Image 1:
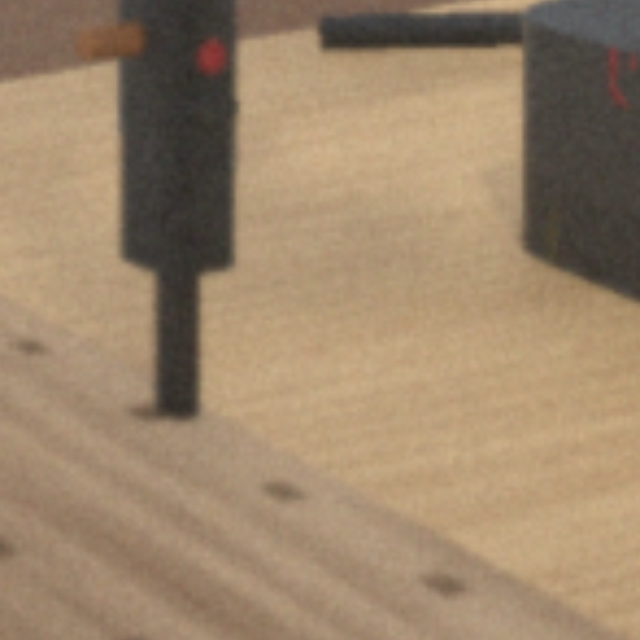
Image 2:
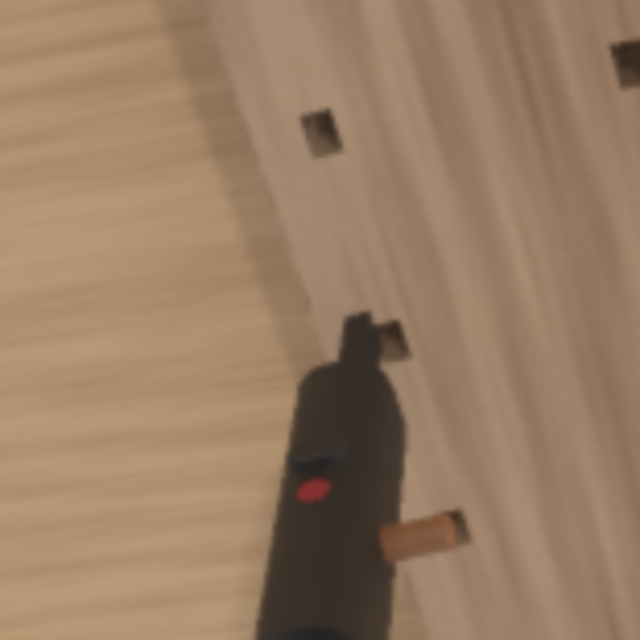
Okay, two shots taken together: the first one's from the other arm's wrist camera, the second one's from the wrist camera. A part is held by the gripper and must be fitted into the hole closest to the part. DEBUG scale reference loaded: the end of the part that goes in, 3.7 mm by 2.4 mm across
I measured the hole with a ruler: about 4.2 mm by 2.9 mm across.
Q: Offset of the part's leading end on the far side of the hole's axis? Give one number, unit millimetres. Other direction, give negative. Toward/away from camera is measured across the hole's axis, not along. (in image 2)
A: -1
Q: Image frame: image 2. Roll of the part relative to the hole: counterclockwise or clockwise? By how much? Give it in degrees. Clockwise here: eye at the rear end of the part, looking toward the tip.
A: Can't tell exactly from this view: somewhere between 15° clockwise and 13° counterclockwise. I'd look again from closer, or from another side.
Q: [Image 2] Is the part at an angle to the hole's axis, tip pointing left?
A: yes
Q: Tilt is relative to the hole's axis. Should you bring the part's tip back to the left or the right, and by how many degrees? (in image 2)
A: The right, 3°
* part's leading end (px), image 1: [177, 414]
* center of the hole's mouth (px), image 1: [146, 413]
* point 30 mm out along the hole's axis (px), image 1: [161, 83]
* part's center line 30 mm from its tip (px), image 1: [177, 82]
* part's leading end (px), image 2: [363, 329]
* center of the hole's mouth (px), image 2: [391, 342]
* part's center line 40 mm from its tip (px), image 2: [327, 604]
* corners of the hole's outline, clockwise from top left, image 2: [369, 325], [400, 319], [413, 358], [382, 365]
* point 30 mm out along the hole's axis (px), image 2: [353, 531]
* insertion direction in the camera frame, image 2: [0.07, -0.65, 0.76]
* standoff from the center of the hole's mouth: 0 mm
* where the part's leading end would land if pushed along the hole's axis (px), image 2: [363, 328]
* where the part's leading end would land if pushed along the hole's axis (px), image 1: [177, 417]
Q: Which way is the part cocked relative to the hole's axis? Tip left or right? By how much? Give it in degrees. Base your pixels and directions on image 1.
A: right, 3°
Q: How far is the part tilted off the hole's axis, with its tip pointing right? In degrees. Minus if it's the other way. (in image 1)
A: 3
